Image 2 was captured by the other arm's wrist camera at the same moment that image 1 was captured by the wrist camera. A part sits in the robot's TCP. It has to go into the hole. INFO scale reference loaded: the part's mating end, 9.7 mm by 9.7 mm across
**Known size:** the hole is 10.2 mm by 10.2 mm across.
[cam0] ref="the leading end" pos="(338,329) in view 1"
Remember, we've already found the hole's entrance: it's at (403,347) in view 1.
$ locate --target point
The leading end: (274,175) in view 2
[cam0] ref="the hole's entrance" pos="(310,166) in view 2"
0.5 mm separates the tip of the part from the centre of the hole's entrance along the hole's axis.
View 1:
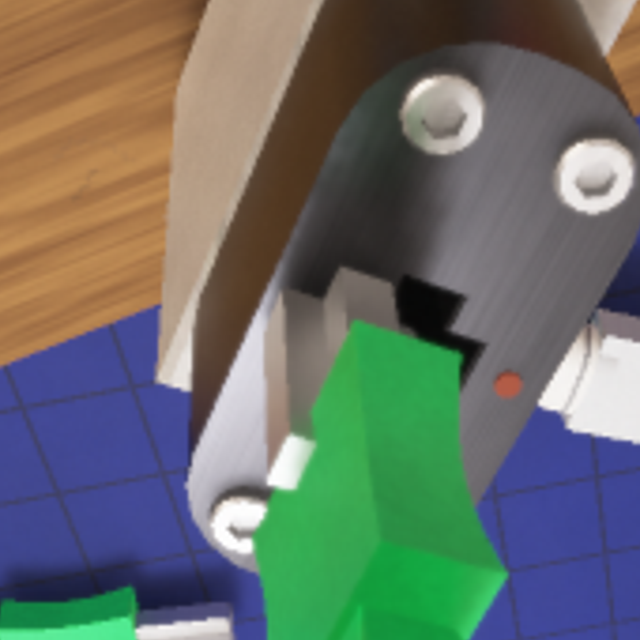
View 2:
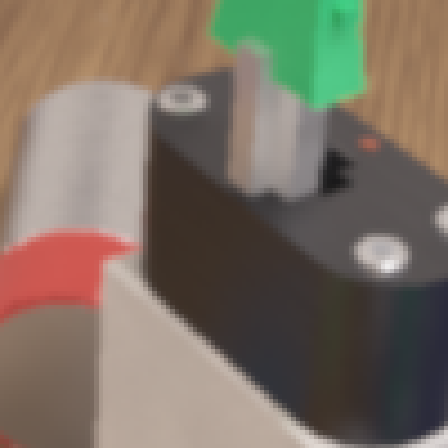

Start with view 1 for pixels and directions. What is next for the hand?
Shift the part 4 mm right and 3 mm to the far side. Then guide it straight in.
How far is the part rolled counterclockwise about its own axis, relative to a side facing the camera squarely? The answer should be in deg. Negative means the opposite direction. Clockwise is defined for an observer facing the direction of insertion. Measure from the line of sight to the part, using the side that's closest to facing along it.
-27
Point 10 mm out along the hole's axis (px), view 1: (417,431)
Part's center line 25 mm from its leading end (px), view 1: (363,568)
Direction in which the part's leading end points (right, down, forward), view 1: [-0.10, -0.64, 0.76]
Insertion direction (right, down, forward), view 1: [-0.10, -0.64, 0.76]
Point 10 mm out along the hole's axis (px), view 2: (318,87)
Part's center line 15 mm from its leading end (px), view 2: (285,54)
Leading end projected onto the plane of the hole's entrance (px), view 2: (274,179)
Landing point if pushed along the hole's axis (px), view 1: (338,325)
